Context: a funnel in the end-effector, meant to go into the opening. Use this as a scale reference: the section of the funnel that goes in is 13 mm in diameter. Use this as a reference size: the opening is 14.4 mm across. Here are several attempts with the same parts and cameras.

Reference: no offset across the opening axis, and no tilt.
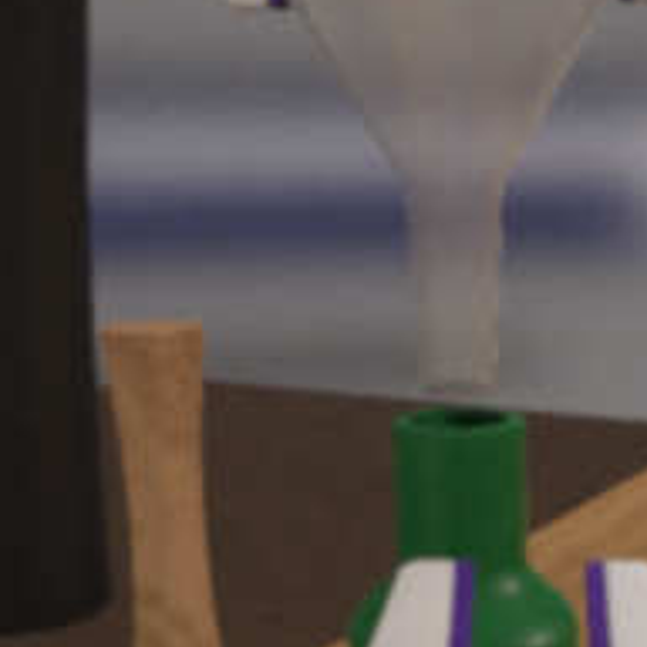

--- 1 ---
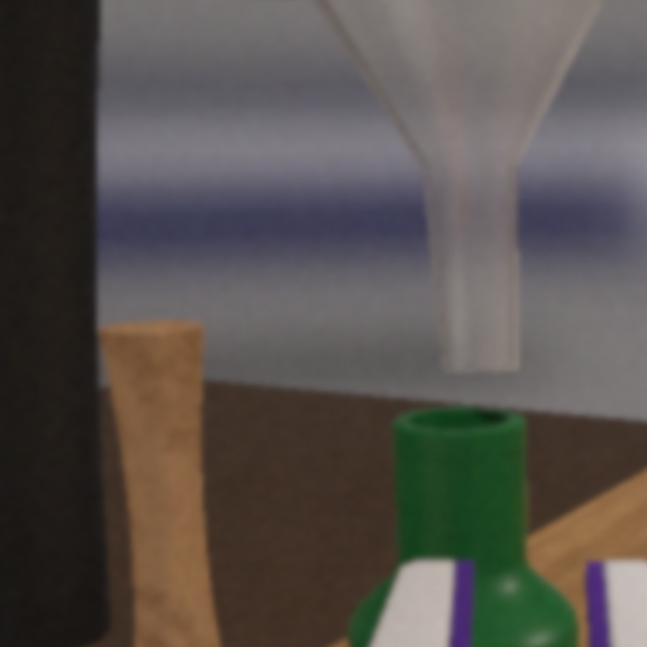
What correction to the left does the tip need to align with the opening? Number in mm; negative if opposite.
+3
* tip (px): [480, 371]
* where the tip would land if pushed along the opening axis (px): [481, 423]

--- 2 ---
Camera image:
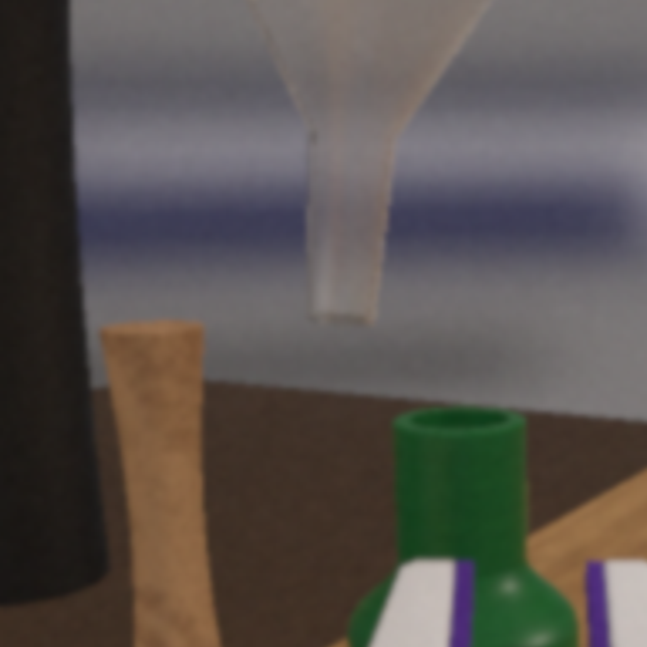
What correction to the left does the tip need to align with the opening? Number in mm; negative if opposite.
-17
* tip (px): [340, 321]
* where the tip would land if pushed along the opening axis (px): [343, 395]

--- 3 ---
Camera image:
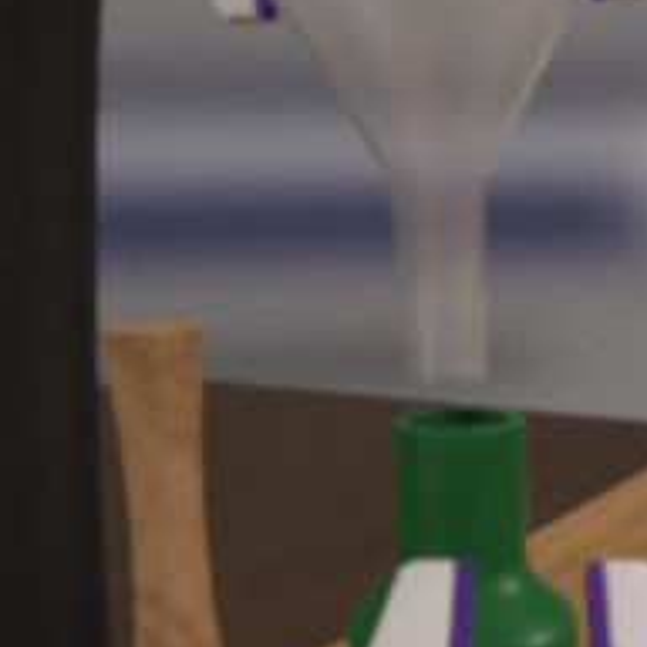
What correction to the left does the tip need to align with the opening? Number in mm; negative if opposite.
-2
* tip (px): [446, 381]
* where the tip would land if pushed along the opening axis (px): [447, 415]

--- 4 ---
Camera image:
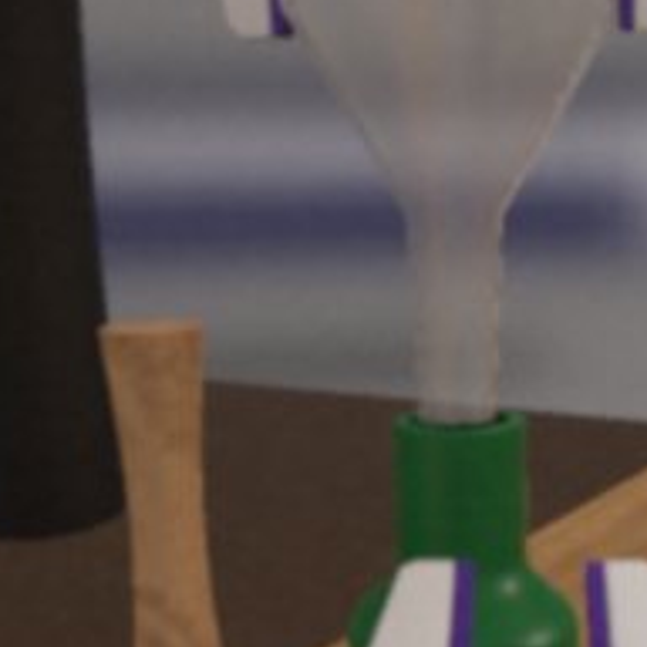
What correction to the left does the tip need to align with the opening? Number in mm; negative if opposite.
0
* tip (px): [457, 418]
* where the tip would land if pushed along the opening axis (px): [457, 421]

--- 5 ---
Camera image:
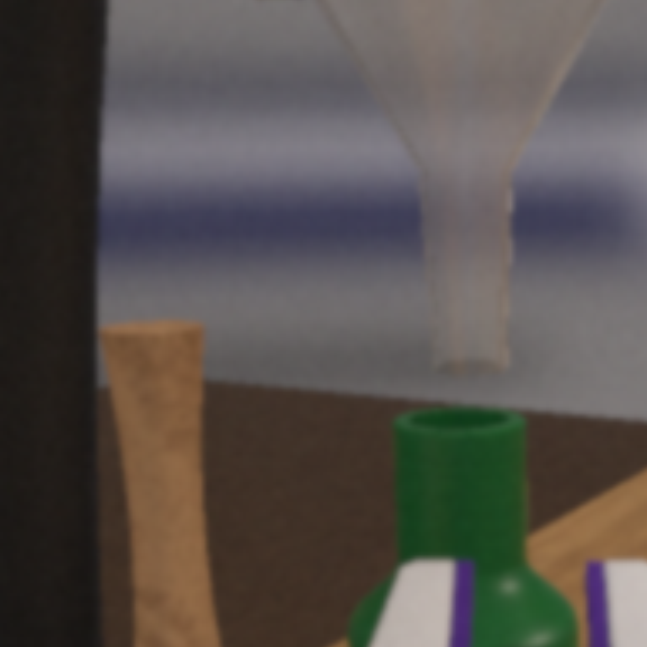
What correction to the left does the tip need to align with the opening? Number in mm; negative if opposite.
+2
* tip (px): [469, 369]
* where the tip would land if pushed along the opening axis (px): [470, 413]

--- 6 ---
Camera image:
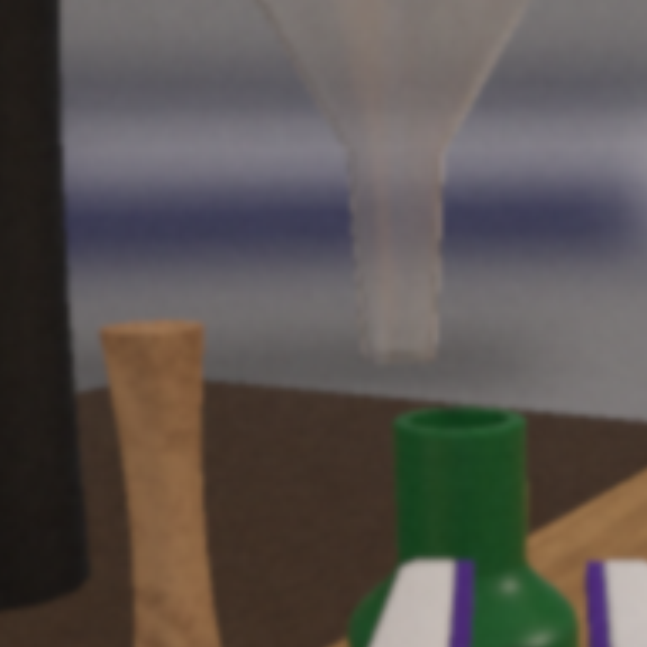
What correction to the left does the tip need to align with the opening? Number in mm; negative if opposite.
-8
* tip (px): [399, 359]
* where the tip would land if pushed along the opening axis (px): [401, 419]

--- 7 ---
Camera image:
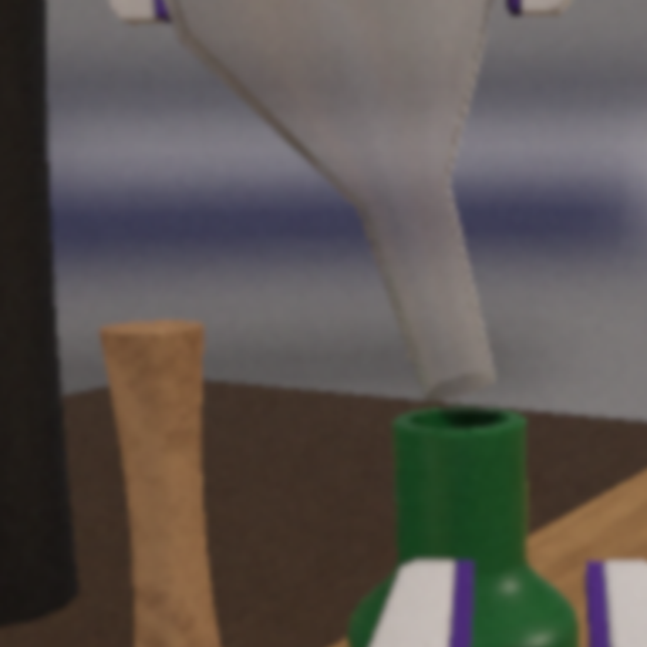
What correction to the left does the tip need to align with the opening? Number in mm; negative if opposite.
0
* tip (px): [460, 387]
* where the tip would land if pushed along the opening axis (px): [460, 415]
